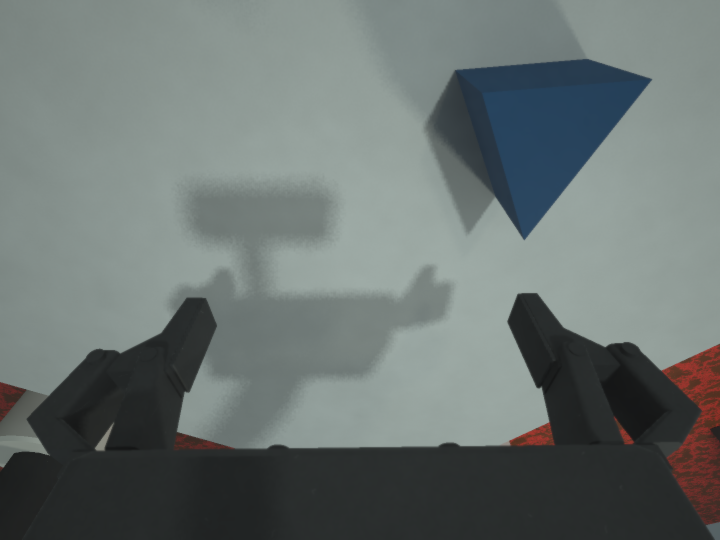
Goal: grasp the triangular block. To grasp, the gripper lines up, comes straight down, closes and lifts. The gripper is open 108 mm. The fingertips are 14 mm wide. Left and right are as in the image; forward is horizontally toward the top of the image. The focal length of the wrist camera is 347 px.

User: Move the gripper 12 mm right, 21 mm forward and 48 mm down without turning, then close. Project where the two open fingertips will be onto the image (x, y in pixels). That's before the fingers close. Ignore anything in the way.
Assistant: (262, 196) and (514, 192)

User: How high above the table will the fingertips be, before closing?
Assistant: 21 mm

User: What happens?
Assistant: A finger hits the triangular block on the way in.
